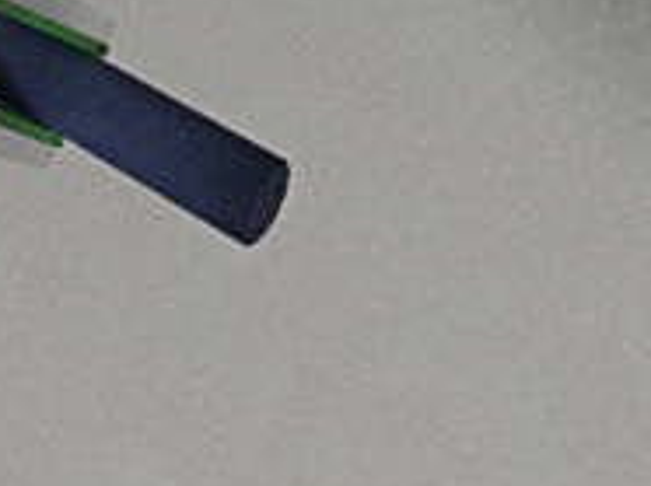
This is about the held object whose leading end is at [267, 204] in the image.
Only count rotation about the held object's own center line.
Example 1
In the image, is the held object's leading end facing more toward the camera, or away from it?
toward
